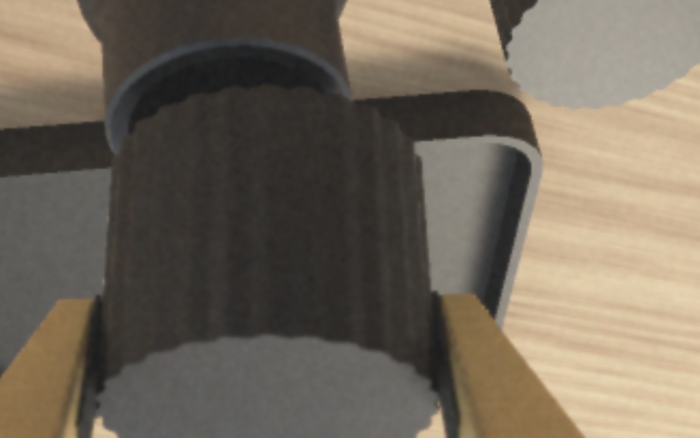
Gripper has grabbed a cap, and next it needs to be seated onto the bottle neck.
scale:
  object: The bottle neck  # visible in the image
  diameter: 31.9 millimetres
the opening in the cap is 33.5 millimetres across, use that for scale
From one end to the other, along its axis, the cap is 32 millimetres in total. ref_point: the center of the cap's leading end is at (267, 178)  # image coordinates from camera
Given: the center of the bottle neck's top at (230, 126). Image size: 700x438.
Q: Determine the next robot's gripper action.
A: Tilt the cap's back end 6° right and 3° to the near side, pivoting on its leading end. Move the cap 4 mm left and 1 mm to the near side. Then push it straight on.
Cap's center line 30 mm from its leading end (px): (268, 399)
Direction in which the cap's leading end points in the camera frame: [-0.02, -0.85, 0.52]
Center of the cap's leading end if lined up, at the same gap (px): (236, 178)
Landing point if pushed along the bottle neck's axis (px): (261, 126)
